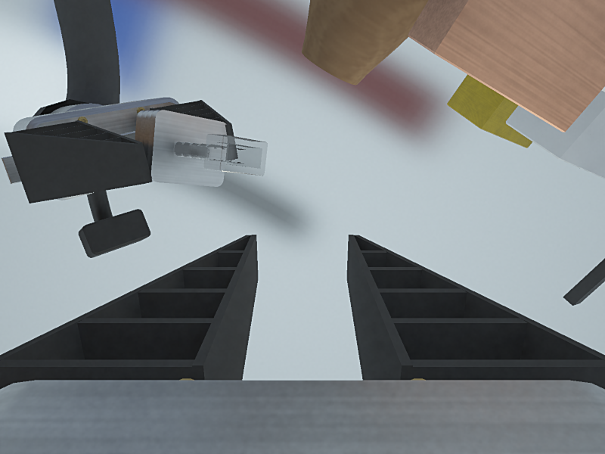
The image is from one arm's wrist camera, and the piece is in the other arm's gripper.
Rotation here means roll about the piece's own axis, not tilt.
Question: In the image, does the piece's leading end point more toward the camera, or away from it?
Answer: toward
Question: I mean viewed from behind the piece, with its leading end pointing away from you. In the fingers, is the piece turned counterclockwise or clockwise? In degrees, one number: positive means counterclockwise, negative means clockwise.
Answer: 19
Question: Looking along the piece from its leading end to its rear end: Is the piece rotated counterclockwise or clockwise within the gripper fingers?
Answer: clockwise
